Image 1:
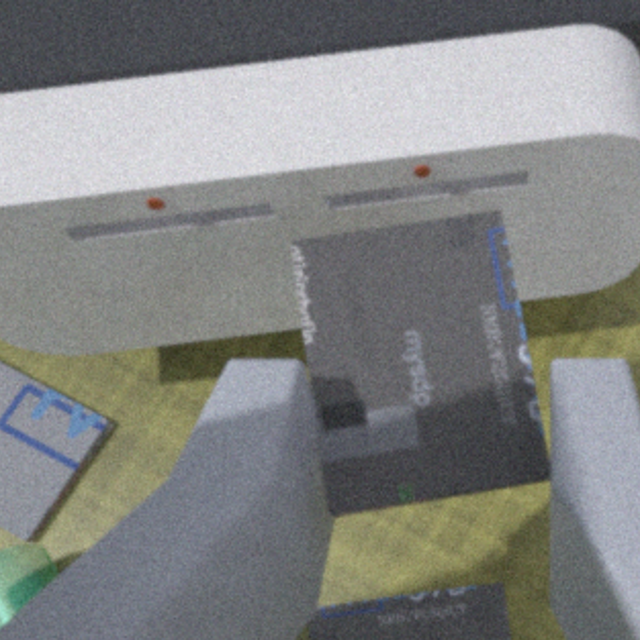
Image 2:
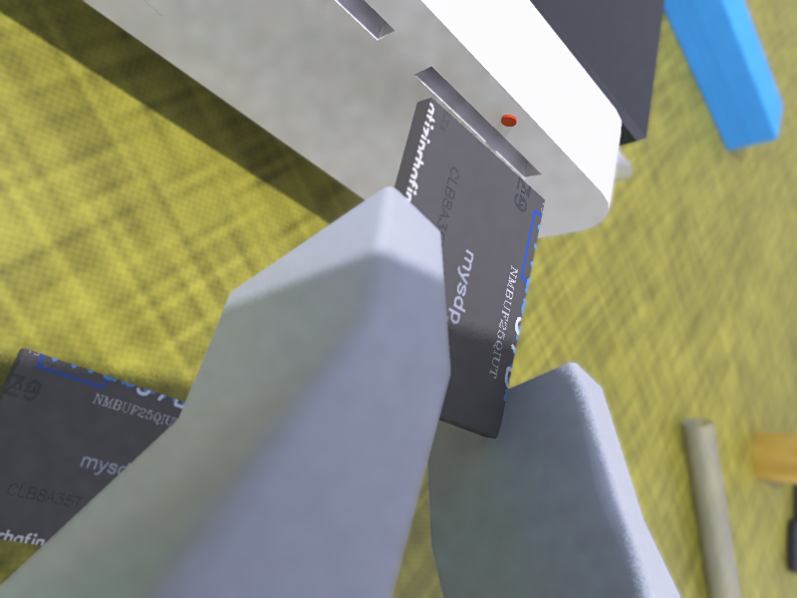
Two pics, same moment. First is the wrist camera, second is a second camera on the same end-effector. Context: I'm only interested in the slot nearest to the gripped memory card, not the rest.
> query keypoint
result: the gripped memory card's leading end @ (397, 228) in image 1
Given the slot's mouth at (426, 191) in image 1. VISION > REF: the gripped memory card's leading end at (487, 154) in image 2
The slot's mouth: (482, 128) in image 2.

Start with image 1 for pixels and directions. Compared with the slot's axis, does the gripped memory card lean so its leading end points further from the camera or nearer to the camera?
nearer
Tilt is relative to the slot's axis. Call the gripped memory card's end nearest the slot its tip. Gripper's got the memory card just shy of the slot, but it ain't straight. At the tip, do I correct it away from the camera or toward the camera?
Away
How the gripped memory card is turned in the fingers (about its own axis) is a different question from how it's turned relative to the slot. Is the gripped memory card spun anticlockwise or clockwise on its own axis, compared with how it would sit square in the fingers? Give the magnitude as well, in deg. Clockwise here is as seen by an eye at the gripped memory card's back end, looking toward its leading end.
3° clockwise
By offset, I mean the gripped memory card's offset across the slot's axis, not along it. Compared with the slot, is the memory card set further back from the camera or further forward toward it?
Further forward
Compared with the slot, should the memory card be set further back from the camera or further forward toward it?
Further back
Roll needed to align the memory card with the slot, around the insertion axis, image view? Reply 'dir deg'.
ccw 2
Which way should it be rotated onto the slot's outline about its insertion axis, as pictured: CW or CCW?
CCW
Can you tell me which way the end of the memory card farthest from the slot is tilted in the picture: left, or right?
Right
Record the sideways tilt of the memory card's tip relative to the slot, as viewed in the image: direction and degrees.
Left, 3°
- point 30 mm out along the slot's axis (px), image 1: (452, 420)
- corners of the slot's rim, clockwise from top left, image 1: (322, 196), (527, 171), (528, 186), (328, 210)
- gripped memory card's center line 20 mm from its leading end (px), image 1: (424, 392)
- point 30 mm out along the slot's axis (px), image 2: (432, 335)
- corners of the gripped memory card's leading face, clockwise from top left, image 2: (417, 100), (432, 95), (545, 198), (531, 200)
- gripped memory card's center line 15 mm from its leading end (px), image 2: (461, 268)
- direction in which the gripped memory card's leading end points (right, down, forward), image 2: [0.24, -0.93, 0.27]
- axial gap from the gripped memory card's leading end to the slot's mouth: 8.0 mm
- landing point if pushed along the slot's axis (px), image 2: (499, 101)
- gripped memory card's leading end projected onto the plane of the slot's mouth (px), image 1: (391, 168)
